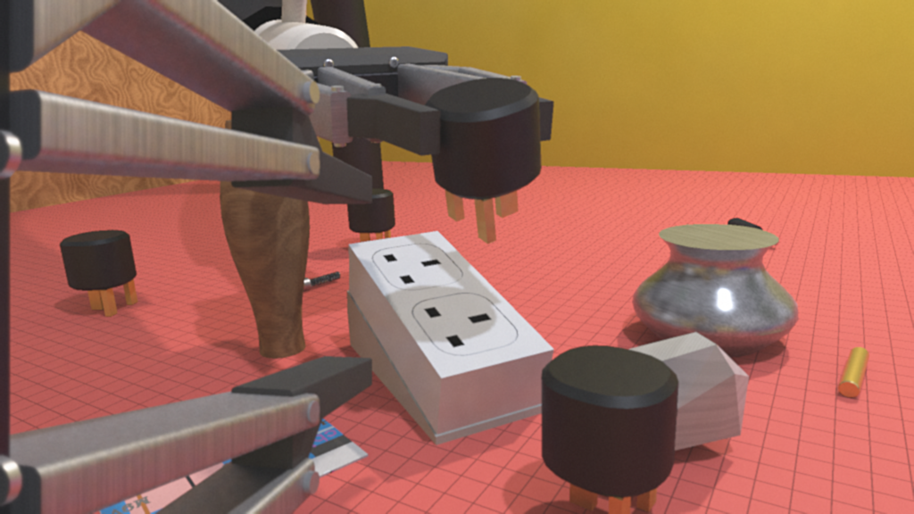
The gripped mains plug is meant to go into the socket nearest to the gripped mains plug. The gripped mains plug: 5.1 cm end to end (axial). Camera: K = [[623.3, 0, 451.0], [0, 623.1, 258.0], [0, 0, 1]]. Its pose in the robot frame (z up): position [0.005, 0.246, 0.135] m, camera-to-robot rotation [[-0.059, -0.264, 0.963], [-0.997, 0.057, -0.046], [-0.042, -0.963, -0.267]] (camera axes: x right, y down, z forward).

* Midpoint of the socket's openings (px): (463, 321)
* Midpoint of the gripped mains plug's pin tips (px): (491, 220)
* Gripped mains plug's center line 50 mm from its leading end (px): (480, 96)
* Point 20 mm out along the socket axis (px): (467, 281)
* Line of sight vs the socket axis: 56°
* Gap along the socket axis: 46 mm
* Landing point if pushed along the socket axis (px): (481, 317)
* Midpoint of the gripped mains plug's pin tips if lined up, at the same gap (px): (473, 223)
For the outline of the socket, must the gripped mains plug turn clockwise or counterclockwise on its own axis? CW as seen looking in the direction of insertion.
Clockwise
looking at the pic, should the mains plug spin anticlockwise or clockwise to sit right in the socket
clockwise
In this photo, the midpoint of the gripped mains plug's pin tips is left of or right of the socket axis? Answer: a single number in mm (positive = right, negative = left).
7
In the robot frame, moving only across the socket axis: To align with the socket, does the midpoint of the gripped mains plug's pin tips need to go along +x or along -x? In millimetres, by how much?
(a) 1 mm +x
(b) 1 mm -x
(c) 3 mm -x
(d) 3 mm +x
c
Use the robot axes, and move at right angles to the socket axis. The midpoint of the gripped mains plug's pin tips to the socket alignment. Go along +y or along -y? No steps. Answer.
+y
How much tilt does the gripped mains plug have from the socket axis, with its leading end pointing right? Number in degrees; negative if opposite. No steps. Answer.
10
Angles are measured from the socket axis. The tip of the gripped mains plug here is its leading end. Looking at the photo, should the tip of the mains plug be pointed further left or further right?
It should be pointed further left.
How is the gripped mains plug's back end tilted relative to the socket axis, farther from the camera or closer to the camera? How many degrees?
Closer, 6°
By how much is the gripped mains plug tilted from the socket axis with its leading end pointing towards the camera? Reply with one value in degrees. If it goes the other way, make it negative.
-6
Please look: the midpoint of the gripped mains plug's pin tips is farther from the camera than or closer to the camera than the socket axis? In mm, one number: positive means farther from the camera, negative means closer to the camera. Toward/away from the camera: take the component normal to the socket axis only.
4
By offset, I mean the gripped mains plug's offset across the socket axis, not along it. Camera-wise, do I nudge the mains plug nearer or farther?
nearer
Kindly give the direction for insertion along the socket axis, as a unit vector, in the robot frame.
[0.23, 0.10, -0.97]
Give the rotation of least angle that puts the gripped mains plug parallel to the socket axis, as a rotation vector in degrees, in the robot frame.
[10, 4, 3]
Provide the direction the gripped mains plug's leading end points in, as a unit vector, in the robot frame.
[0.30, -0.09, -0.95]
